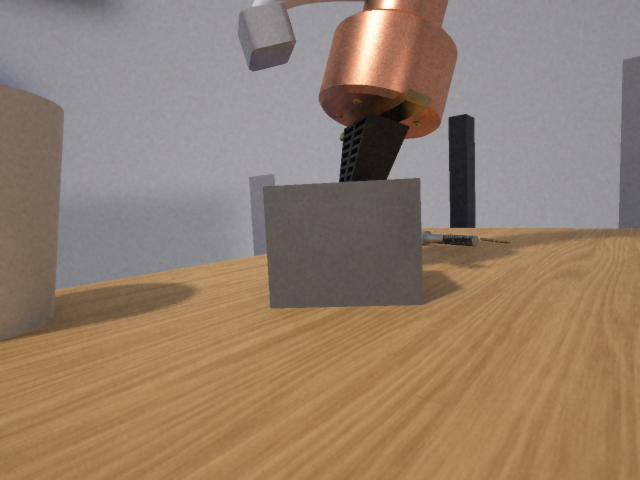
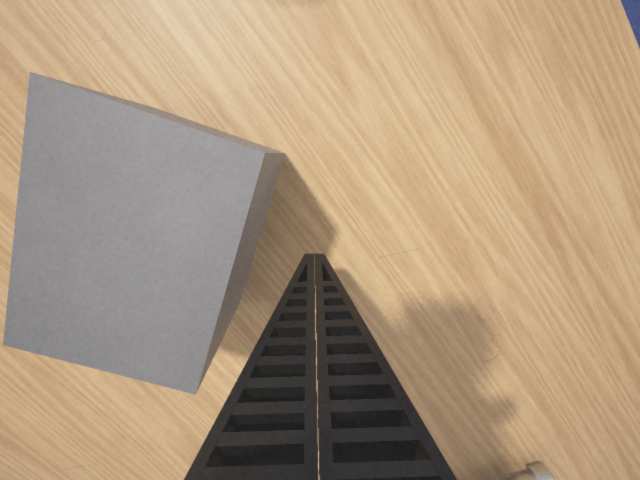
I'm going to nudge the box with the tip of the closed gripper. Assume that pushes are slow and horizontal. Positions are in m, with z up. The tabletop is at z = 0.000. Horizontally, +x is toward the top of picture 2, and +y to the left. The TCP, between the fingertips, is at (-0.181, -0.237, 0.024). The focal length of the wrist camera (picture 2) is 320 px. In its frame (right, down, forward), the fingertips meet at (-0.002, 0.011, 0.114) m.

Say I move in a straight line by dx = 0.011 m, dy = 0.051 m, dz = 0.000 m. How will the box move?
It slides, and turns clockwise by about 30° (seen from above).
